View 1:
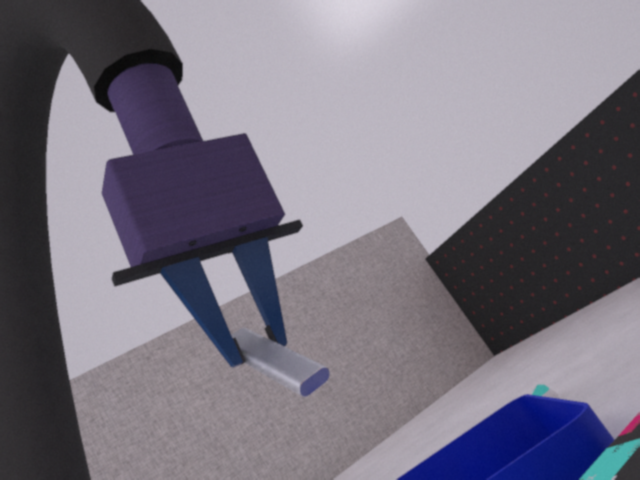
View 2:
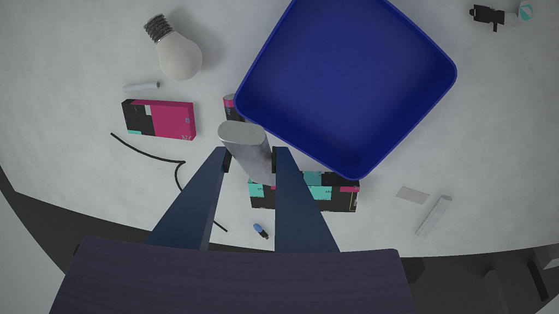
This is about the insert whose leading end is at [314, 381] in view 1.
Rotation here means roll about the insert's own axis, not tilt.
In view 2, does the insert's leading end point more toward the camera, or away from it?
away
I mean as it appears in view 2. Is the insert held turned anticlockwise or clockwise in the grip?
clockwise
